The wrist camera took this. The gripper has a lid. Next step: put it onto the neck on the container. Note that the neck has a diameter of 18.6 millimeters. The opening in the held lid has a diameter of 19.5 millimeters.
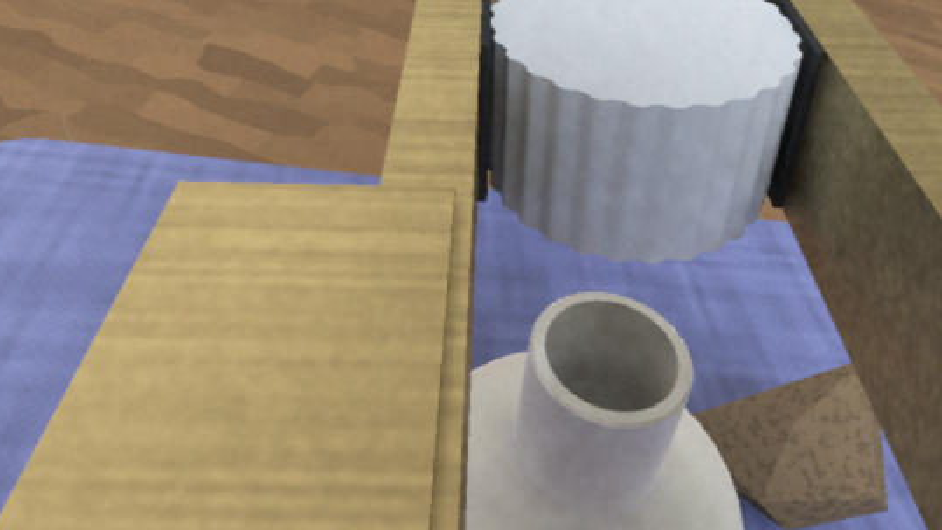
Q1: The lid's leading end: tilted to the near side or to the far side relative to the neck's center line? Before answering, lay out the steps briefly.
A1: Leading end at (623, 163)
10 mm back along its center line: (635, 68)
If it were straight, that would be at (646, 69)
The difference has a component of 1.6 px to the near side
At about 5.88 px/mm, that's 1.6 / 5.88 = 0.3 mm
Its back end leans asin(0.3 / 10) = 2° that way, so its leading end points to the far side
Answer: Far side

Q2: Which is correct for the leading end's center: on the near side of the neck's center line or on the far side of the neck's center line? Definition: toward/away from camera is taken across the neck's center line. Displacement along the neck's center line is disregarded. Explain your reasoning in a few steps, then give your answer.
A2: Leading end at (623, 163), neck at (611, 352)
Gap along the axis ≈ 29.2 mm
Pushed straight on, it lands at (572, 376)
Its miss has a component of 35.5 px to the near side
Scale that way ≈ 7.23 px/mm
Offset = 35.5 / 7.23 = 4.9 mm
Answer: Near side

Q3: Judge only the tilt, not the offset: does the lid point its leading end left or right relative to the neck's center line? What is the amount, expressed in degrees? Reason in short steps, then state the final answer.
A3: Leading end at (623, 163)
10 mm back along its center line: (635, 68)
If it were straight, that would be at (646, 69)
The difference has a component of 10.0 px left
At about 12.17 px/mm, that's 10.0 / 12.17 = 0.8 mm
Its back end leans asin(0.8 / 10) = 5° that way, so its leading end points right
Answer: 5° right

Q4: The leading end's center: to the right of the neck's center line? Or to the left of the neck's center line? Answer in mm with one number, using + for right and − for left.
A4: -3.5

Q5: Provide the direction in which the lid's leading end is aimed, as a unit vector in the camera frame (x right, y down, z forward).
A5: [-0.02, 0.86, 0.52]
